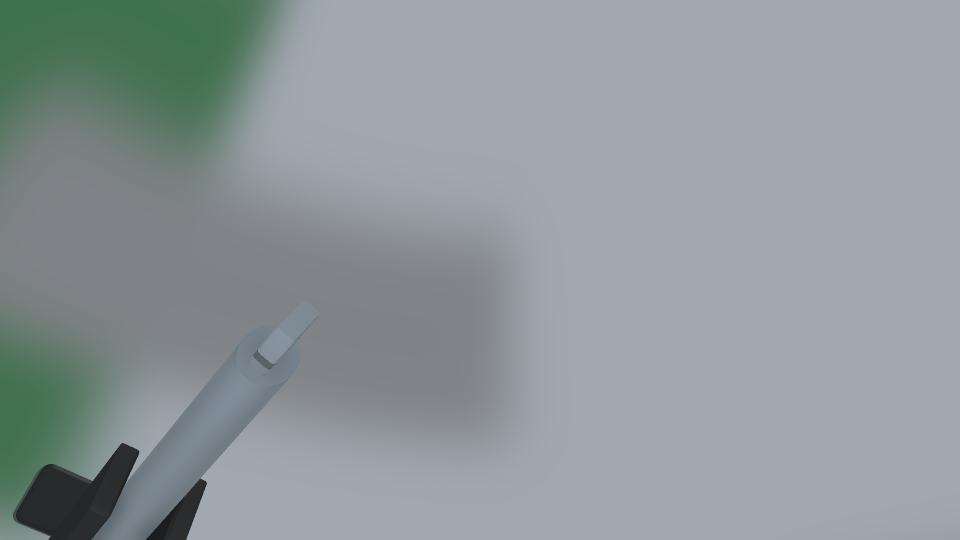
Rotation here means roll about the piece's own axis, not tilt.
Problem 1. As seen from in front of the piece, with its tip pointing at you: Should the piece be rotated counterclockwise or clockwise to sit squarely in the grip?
counterclockwise
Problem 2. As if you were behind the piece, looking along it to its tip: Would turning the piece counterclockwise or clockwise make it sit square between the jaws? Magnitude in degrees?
18° clockwise
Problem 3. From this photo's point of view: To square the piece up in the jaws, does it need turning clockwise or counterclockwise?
counterclockwise
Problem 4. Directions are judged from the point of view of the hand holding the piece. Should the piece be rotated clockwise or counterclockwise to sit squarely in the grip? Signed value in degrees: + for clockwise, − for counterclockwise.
18
